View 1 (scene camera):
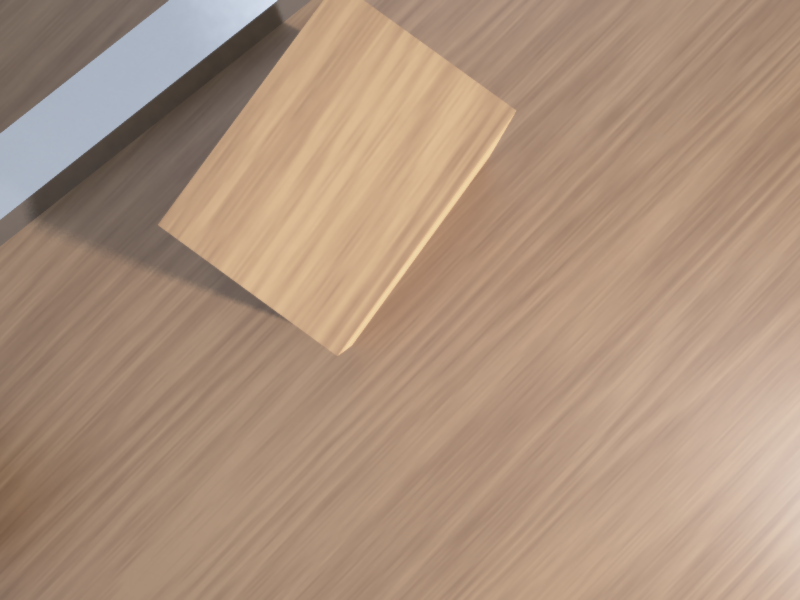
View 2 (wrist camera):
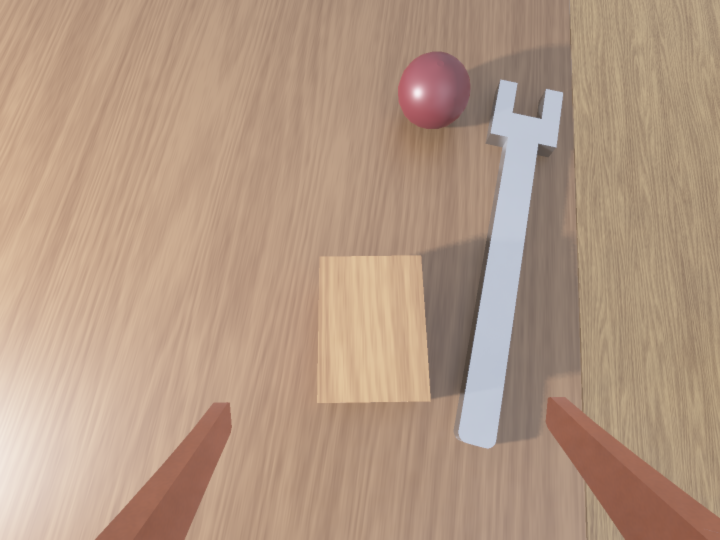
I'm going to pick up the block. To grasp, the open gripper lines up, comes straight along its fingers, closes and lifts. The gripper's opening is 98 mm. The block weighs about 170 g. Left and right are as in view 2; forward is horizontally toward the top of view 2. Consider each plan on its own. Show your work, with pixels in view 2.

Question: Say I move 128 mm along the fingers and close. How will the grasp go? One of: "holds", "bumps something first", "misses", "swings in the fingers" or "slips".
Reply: Open fingertips: [292, 299] and [451, 297]
Their height above the table: 47 mm
Way in: clear.
The fingers overlap it by 6 mm from their tips.
Width at the pads: 63 mm
Once gripped, the pads press on it head-on.
Weight: about 170 g
Center of mass: [370, 331]
The pads can hold that.
Answer: holds

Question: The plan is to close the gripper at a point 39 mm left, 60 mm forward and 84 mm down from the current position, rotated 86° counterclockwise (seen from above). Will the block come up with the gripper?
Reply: Open fingertips: [296, 387] and [312, 213]
Their height above the table: 74 mm
Way in: clear.
Between the pads: nothing. They close 43 mm to the side of it.
Answer: No

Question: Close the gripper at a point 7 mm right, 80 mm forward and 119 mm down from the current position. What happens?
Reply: Open fingertips: [307, 278] and [458, 276]
Their height above the table: 39 mm
Way in: clear.
The fingers overlap it by 15 mm from their tips.
Width at the pads: 64 mm
Once gripped, the pads press on it head-on.
Weight: about 170 g
Center of mass: [370, 331]
The pads can hold that.
Answer: It's held firmly, and lifts cleanly.

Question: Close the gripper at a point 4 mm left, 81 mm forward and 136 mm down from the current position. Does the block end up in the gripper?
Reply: Open fingertips: [293, 284] and [436, 282]
Their height above the table: 22 mm
Way in: clear.
The fingers overlap it by 35 mm from their tips.
Width at the pads: 64 mm
Once gripped, the pads press on it head-on.
Weight: about 170 g
Center of mass: [370, 331]
The pads can hold that.
Answer: Yes.
